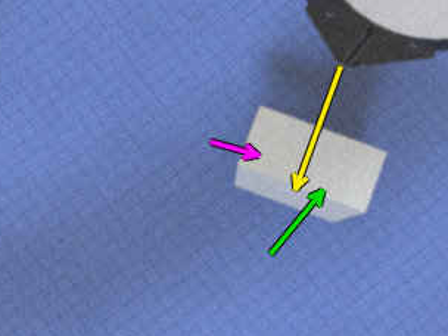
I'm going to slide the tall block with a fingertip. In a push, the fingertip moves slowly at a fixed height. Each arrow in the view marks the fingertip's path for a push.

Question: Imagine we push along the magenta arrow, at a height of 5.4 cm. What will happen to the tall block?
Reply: It slides along with almost no turn.
